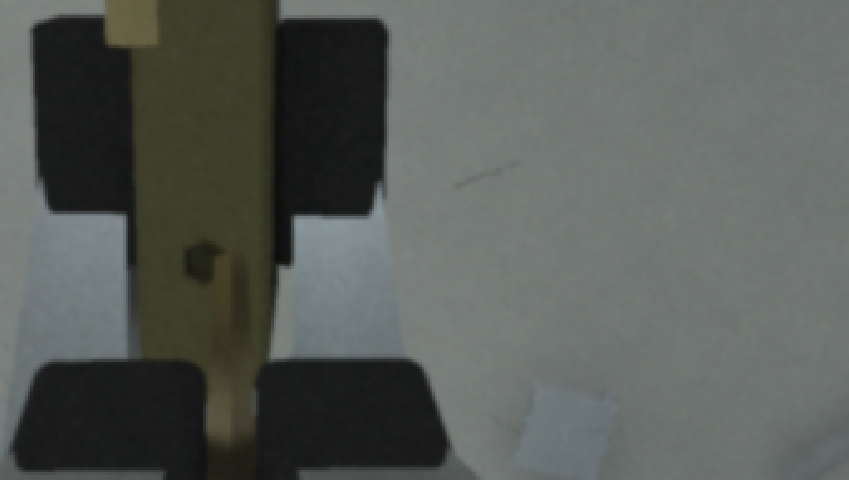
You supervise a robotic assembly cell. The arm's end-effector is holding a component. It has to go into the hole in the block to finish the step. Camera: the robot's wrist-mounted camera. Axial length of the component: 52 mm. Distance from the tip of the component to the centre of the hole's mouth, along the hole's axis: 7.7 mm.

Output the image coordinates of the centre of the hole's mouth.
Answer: [205, 264]

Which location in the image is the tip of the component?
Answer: [230, 267]

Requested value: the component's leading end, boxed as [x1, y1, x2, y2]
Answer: [213, 249, 247, 285]

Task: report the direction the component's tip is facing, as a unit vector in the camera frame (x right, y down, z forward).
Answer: [-0.04, -0.35, 0.93]

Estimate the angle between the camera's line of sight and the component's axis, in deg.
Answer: 16

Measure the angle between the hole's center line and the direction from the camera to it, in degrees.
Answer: 17

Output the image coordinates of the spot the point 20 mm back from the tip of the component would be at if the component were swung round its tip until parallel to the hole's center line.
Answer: [213, 345]

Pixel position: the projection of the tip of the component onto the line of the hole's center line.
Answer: [198, 289]

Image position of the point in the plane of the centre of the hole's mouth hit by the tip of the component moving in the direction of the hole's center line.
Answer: [236, 243]

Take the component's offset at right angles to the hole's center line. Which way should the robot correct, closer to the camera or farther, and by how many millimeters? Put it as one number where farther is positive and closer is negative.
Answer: +3 mm

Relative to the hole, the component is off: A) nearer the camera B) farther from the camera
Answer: A

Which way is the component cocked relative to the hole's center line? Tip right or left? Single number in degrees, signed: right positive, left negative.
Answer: -3

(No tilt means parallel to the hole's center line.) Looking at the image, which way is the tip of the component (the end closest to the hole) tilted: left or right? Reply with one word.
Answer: left

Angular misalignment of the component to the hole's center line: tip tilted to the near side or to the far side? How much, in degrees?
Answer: 1° to the far side

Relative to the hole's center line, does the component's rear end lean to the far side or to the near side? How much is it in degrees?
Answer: 1° to the near side

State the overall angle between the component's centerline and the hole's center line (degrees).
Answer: 4
